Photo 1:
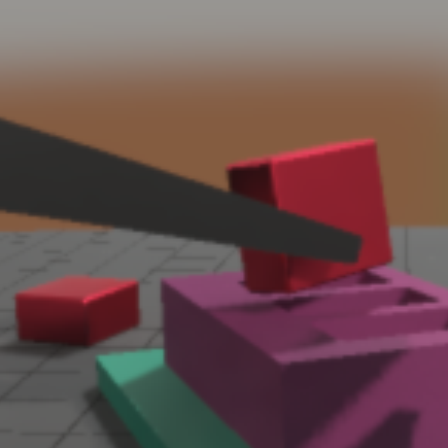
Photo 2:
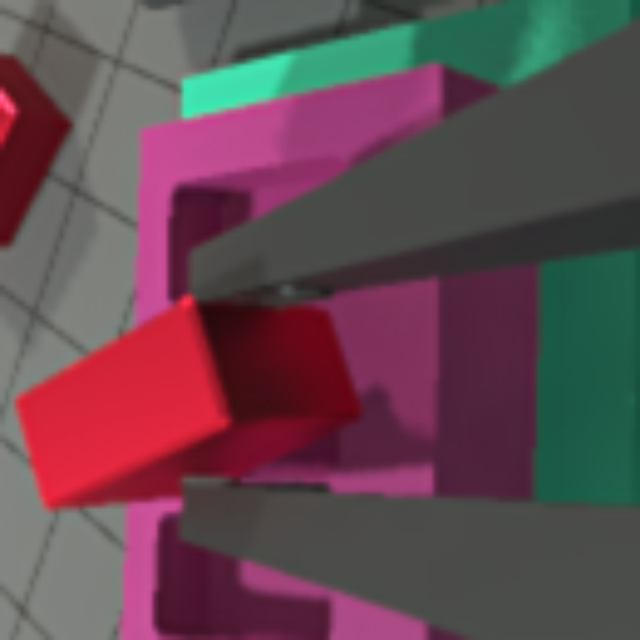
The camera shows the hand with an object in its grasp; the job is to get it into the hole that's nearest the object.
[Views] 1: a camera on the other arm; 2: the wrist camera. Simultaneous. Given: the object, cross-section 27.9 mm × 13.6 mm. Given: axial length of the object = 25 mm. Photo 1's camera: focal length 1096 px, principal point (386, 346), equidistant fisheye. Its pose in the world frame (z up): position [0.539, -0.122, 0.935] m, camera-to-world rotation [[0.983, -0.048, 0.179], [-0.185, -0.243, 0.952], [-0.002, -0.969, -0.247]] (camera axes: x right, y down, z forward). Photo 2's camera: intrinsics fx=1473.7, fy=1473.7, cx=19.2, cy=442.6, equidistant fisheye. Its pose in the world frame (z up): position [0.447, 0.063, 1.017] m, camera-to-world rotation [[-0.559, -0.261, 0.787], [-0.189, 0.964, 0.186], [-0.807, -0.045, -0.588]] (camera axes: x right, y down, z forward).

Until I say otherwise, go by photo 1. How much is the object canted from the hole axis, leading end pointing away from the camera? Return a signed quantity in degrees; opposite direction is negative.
-1
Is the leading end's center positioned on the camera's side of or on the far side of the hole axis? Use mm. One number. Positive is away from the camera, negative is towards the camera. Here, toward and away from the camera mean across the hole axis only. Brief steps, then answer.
Photo 1: leading end at (322, 277), hole at (355, 300)
Photo 2: leading end at (256, 405), hole at (246, 408)
Let g be the gap along the axis, d the offset away from photo 1's camera, and s the offset to the right in photo 1
s ≈ -6.4 mm
In photo 1 it looks 4.5 mm out along the axis: 0.98 g + 0.21 d = 4.5
In photo 2 it looks -0.4 mm across the axis (down is positive): 0.95 d - 0.32 s = -0.4
Solving: g = 5.1 mm, d = -2.6 mm
Answer: -2.6
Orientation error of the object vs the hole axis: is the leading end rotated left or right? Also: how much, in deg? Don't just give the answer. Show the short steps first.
Leading end at (322, 277)
20 mm back along its center line: (305, 175)
If it were straight, that would be at (320, 174)
The difference has a component of 15.1 px left
At about 5.26 px/mm, that's 15.1 / 5.26 = 2.9 mm
Its rear end leans asin(2.9 / 20) = 8° that way, so its leading end points right
Answer: 8° right
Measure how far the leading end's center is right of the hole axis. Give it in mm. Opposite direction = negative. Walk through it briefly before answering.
Leading end at (322, 277), hole at (355, 300)
Gap along the axis ≈ 5.1 mm
Pushed straight in, it lands at (322, 303)
Its miss has a component of 33.0 px left
Scale that way ≈ 5.13 px/mm
Offset = 33.0 / 5.13 = 6.4 mm
Answer: -6.4
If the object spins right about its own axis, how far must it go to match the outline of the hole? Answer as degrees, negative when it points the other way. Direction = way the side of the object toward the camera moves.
-21
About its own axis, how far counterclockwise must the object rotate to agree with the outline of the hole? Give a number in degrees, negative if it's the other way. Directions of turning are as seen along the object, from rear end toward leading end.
-21
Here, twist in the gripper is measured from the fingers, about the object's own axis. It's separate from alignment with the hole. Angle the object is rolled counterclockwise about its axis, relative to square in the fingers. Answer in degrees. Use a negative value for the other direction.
21
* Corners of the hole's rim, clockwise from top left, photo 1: (267, 299), (407, 286), (444, 301), (296, 316)
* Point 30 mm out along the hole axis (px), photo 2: (49, 391)
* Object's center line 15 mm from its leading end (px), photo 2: (172, 408)
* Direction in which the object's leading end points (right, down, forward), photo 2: [0.73, -0.04, 0.68]
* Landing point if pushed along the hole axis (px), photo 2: (287, 408)
